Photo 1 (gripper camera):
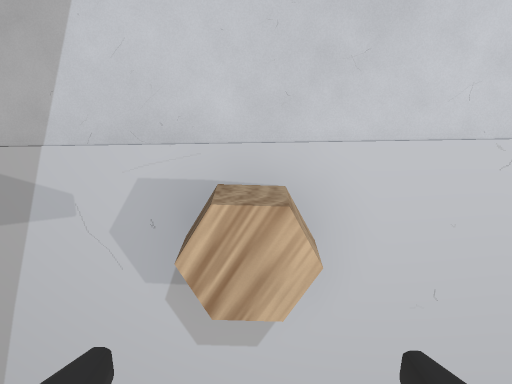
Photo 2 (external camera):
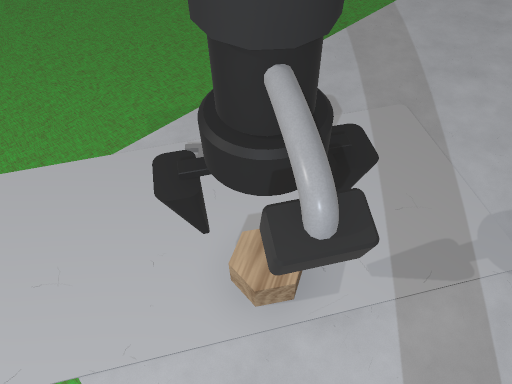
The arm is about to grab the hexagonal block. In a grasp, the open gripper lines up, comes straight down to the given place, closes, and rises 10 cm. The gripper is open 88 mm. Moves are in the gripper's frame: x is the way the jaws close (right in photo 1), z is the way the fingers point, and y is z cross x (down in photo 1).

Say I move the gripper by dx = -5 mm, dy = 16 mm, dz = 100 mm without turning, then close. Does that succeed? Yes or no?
Yes

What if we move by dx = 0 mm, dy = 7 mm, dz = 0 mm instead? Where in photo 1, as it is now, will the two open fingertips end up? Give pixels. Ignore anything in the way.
[115, 379] and [398, 383]

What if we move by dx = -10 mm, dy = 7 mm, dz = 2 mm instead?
[86, 375] and [364, 378]

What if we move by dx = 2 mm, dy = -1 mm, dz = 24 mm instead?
[142, 311] and [385, 314]

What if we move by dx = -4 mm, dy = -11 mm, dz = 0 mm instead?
[96, 333] and [392, 336]

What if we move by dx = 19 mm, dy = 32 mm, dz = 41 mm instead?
[198, 352] and [403, 355]
